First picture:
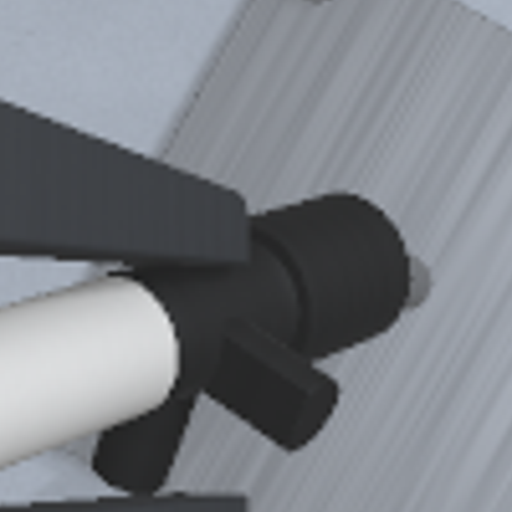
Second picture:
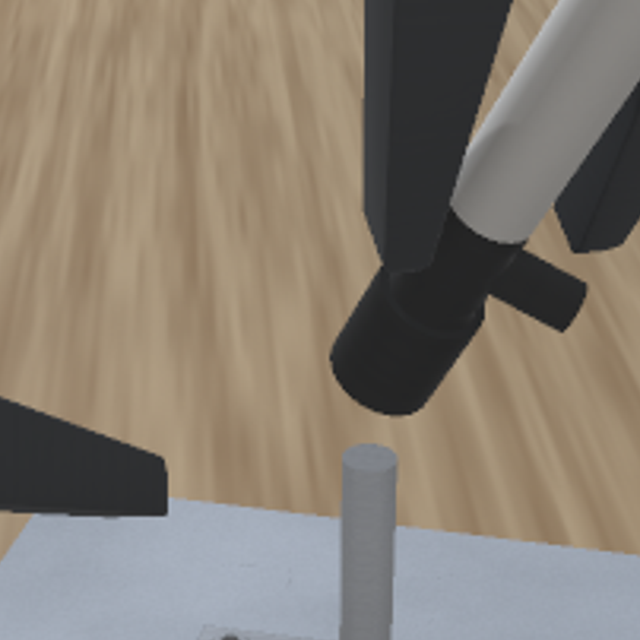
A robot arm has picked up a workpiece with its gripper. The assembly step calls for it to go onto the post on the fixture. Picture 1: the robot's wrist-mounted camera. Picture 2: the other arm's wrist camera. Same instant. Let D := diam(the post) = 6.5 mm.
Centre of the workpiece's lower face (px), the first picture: [348, 266]
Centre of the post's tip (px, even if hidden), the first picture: [338, 252]
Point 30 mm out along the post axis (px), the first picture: [280, 226]
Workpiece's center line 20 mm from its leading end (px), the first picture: [197, 318]
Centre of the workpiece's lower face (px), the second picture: [380, 372]
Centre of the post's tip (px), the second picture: [369, 457]
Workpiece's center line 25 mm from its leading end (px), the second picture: [475, 228]
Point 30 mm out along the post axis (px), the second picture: [375, 214]
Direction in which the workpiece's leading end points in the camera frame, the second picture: [-0.43, 0.53, 0.73]
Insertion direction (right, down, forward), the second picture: [-0.05, 0.84, 0.54]
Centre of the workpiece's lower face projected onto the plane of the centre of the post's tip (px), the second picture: [378, 446]
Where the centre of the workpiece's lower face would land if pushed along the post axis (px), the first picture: [363, 272]

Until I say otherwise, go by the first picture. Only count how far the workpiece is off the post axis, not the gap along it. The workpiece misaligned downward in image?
Yes

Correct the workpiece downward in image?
No

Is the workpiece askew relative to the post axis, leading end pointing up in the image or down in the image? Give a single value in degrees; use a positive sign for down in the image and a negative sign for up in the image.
-14

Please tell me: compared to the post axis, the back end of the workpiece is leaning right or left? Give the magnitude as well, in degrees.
26° left

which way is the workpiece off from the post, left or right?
right

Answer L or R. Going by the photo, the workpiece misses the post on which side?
R

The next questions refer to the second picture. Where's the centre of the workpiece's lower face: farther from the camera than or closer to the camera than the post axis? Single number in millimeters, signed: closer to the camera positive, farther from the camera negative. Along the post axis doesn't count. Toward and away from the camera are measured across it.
-2.7
